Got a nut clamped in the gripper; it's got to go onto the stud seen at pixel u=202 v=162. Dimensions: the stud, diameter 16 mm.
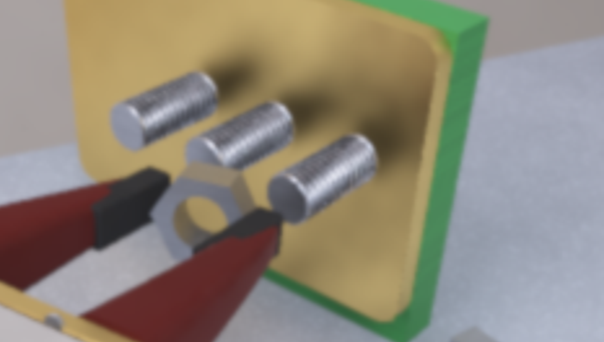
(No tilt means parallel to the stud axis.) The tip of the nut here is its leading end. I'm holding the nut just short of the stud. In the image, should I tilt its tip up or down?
Down
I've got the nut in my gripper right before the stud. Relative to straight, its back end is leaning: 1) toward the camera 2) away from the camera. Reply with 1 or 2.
1
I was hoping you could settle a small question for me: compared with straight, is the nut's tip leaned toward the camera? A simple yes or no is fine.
No
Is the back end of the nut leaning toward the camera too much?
Yes
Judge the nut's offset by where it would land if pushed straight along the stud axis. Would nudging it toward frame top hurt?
No
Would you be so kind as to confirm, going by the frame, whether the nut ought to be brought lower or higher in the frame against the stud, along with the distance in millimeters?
Higher, 12.7 mm
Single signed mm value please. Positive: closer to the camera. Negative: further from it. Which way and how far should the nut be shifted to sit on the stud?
-2.7
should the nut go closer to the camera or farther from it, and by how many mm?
farther from the camera, 2.7 mm
